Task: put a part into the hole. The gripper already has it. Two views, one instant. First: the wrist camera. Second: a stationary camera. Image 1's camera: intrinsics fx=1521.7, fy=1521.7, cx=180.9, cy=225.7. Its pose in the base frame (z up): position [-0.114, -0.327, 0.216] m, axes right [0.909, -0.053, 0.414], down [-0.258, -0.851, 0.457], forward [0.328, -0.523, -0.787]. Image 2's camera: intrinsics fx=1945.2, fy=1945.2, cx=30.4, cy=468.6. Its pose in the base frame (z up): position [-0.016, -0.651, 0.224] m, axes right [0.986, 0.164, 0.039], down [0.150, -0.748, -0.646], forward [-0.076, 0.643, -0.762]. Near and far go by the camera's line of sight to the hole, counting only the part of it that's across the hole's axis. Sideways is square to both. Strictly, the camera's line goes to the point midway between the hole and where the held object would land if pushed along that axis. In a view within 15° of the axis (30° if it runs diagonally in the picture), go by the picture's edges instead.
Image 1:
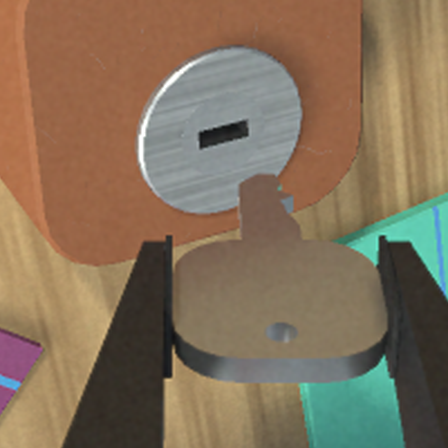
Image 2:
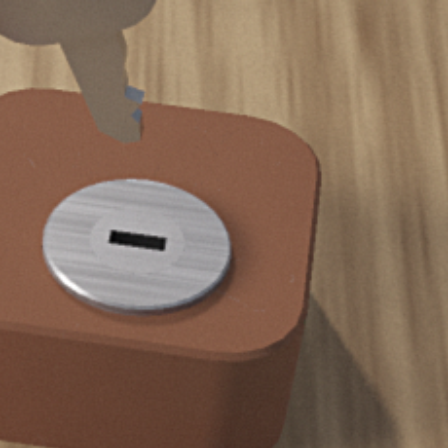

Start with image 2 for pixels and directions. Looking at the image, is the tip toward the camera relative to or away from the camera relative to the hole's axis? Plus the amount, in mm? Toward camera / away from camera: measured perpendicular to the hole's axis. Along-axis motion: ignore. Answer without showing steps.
away, 1.5 mm
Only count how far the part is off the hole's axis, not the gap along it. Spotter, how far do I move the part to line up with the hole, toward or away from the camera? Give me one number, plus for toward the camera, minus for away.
+1.5 mm
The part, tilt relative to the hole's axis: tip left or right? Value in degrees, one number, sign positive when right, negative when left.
24
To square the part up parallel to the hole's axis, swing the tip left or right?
left
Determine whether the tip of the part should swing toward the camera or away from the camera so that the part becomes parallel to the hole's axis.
away
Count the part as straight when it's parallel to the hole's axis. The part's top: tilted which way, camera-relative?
Away from the camera.
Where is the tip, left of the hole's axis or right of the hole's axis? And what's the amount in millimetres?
left, 2.1 mm
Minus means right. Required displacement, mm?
-2.1 mm
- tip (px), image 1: (265, 181)
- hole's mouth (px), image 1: (223, 134)
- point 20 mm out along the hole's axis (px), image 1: (283, 190)
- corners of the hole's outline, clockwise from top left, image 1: (198, 131), (247, 118), (248, 136), (199, 149)
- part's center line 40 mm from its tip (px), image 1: (280, 344)
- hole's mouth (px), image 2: (137, 240)
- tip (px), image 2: (134, 136)
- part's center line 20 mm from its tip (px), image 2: (84, 22)
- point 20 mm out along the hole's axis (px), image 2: (149, 135)
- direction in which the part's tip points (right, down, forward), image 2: [0.37, 0.65, 0.66]
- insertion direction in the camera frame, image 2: [-0.04, 0.65, 0.76]
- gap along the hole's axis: 18.4 mm
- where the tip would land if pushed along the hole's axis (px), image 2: (124, 232)
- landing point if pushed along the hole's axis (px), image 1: (210, 129)
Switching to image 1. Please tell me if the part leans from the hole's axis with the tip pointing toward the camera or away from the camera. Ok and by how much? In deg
away, 16°
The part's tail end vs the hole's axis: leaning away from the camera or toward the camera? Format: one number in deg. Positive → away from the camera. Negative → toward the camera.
-16
